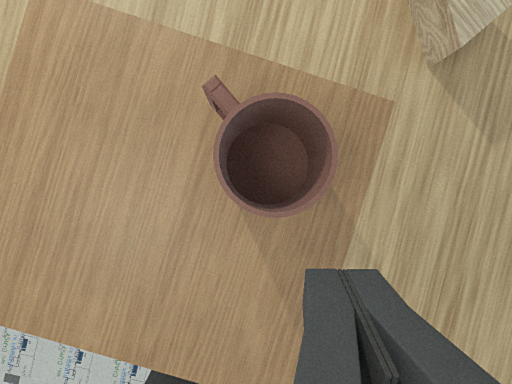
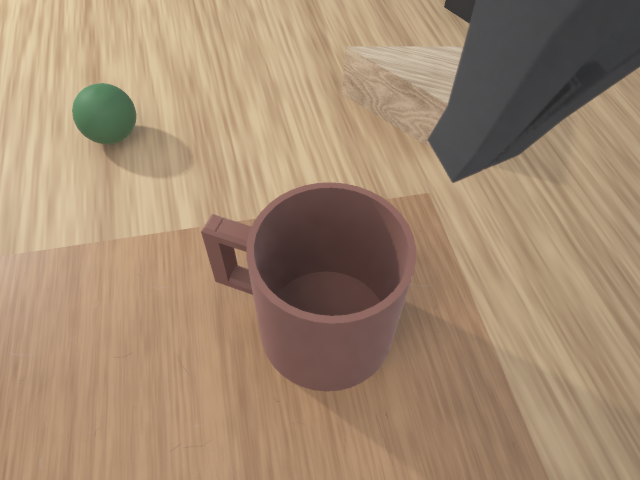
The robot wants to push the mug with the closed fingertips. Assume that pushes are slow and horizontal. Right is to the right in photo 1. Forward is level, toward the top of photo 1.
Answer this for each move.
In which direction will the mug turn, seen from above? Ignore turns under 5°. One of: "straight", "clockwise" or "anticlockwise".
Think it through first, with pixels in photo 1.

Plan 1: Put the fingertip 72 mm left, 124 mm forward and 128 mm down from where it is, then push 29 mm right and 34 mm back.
Center of mass: (265, 155)
Path: (182, 50) to (224, 100)
Looking along the push, its line passes 1 mm left of the center of mass.
That leaves almost no lever to turn it.
Answer: straight
